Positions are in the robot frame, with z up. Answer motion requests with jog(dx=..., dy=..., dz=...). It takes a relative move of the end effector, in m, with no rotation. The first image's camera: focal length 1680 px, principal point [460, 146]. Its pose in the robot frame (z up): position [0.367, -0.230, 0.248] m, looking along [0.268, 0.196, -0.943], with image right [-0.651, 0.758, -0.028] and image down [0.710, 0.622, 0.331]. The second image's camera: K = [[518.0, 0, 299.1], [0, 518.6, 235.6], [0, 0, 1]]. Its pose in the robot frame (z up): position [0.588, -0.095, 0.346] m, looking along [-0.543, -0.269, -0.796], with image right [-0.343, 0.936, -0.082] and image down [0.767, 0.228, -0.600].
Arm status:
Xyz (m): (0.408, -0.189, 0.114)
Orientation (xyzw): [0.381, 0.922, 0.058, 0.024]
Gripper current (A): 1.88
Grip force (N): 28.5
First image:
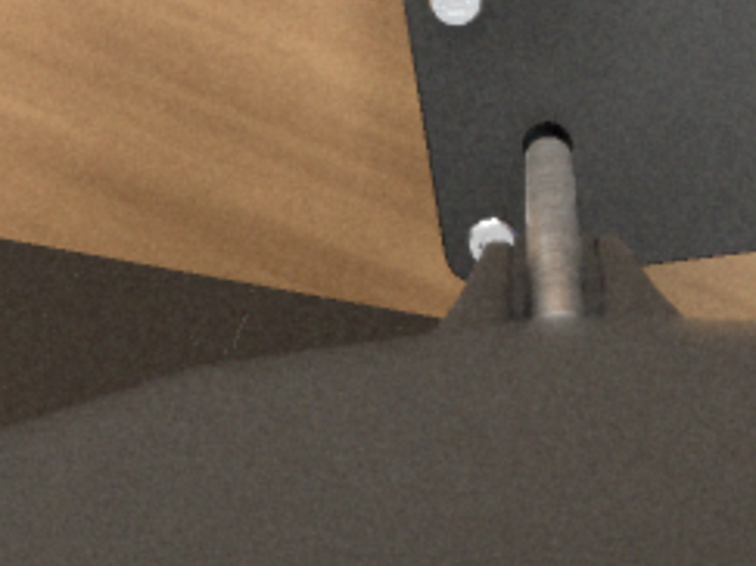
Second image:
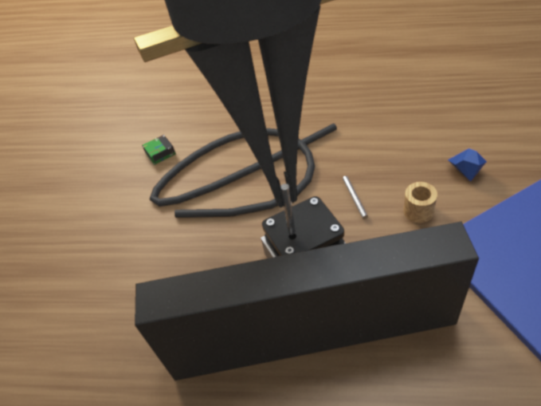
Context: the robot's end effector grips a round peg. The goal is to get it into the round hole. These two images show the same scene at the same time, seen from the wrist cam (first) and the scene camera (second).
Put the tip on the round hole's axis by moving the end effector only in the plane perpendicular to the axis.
jog(dx=0.000, dy=0.000, dz=0.000)
